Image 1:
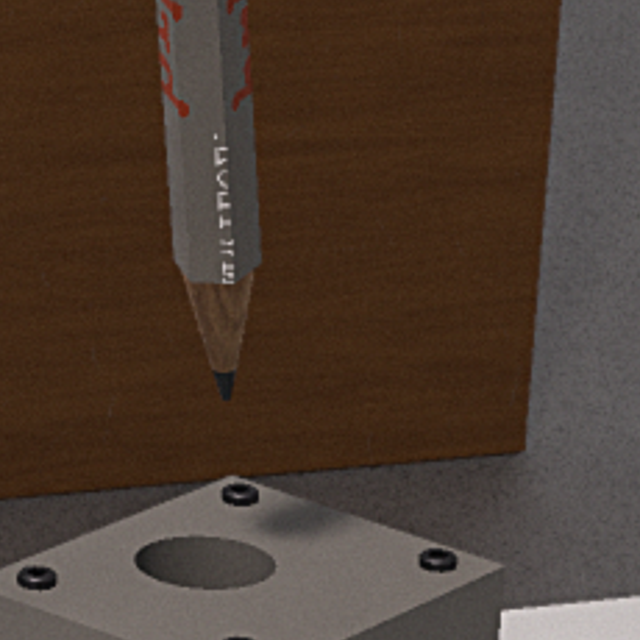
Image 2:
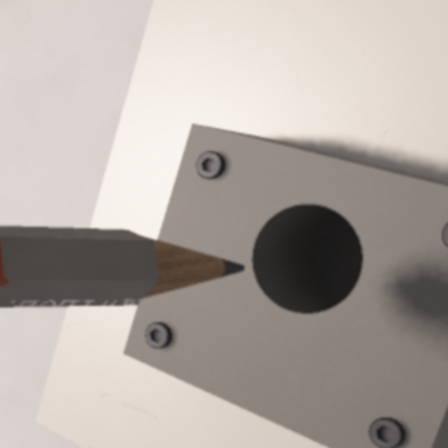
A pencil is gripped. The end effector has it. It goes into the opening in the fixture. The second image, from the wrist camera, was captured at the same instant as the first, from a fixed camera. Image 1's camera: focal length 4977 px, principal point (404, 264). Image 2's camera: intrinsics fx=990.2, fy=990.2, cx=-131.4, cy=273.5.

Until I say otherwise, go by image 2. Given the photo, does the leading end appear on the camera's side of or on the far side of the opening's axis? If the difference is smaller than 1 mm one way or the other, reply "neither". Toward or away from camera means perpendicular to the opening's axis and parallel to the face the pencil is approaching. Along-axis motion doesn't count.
neither

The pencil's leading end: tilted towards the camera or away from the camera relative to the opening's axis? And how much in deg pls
Towards, 17.0°

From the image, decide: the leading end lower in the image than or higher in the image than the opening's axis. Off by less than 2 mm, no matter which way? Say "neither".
neither

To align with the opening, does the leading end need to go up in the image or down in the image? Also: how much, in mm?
Up, 1 mm
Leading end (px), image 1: (226, 398)
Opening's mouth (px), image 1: (205, 562)
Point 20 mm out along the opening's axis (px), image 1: (215, 394)
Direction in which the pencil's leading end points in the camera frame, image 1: [0.03, 0.83, 0.56]
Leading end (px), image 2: (242, 268)
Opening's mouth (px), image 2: (305, 258)
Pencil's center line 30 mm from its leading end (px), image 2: (55, 266)
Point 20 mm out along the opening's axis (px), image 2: (240, 258)
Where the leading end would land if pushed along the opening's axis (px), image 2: (306, 267)
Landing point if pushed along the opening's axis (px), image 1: (216, 564)
